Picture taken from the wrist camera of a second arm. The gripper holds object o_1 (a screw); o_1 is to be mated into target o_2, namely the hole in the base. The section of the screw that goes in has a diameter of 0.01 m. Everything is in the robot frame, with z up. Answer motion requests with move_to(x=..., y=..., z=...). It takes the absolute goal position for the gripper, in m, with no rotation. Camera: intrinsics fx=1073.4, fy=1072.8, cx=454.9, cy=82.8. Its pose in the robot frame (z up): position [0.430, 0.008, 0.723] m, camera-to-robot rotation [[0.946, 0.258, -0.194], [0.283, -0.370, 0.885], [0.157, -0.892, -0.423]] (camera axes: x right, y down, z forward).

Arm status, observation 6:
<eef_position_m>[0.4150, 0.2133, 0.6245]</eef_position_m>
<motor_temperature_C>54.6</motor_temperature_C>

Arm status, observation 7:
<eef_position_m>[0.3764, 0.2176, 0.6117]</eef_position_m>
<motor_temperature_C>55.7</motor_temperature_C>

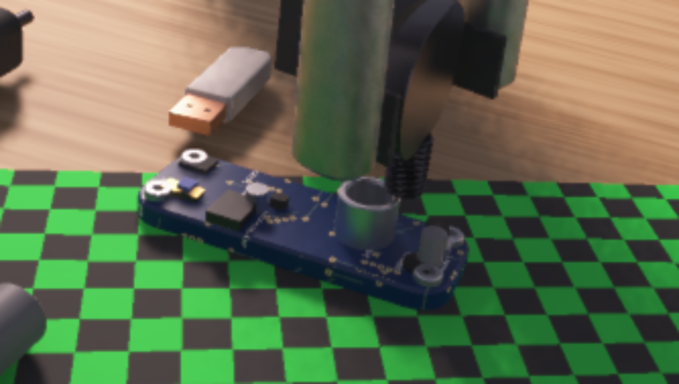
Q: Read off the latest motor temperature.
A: 55.7 C

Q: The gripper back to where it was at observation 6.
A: move_to(x=0.4150, y=0.2133, z=0.6245)
